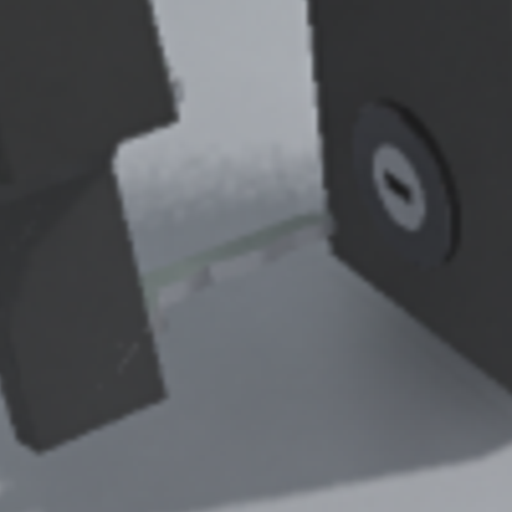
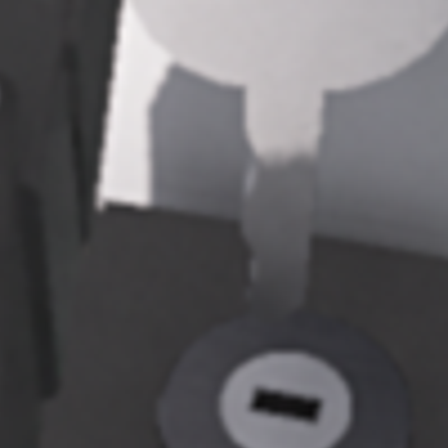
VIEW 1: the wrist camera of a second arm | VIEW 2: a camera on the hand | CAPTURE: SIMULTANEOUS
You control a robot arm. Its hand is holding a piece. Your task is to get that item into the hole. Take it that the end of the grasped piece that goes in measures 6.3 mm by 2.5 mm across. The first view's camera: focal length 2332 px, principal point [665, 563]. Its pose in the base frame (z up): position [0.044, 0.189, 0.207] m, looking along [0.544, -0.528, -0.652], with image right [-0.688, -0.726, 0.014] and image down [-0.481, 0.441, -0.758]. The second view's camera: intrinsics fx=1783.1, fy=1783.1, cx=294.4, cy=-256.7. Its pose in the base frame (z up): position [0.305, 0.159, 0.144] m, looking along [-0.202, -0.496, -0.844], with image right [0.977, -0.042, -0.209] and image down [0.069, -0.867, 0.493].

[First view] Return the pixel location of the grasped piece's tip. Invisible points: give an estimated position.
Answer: [331, 221]
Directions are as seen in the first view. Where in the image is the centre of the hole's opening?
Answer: [399, 187]
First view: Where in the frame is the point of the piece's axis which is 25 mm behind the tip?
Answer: [169, 284]
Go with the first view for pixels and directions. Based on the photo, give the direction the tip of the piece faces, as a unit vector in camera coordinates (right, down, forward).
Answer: [0.79, -0.40, 0.46]
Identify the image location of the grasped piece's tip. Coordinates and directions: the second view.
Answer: [267, 312]
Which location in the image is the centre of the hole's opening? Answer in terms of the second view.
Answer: [285, 405]
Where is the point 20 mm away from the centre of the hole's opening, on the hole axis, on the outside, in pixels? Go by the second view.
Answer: [290, 255]
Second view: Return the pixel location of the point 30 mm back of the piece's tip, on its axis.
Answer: [286, 59]
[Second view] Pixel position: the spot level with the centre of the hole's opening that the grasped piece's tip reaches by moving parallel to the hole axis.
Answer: [266, 404]
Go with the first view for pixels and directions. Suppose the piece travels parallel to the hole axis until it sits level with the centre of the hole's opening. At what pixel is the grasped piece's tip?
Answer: [406, 191]
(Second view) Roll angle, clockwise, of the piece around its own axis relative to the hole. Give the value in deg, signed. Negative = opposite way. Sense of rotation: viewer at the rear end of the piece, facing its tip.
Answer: -12.1
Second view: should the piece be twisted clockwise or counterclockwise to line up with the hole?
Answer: clockwise
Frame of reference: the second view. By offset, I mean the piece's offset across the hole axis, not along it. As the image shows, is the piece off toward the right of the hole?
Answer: No
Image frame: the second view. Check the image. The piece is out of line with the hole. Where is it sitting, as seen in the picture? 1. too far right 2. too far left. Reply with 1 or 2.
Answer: 2
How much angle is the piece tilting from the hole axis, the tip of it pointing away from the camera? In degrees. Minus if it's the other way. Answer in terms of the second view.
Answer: -0.3
